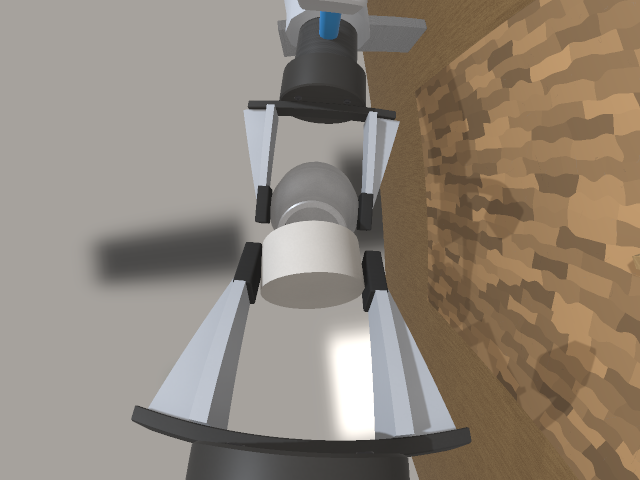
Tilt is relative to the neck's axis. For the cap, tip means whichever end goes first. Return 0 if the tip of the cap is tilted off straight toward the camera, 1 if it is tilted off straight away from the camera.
0
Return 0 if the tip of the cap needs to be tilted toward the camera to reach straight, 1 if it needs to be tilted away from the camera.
1
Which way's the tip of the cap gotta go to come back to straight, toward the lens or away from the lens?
Away
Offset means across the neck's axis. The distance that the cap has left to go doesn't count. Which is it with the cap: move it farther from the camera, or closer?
Move it farther from the camera, 3.4 mm.
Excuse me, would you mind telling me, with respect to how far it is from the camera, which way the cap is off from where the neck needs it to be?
Too near the camera
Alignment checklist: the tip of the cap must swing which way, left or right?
right
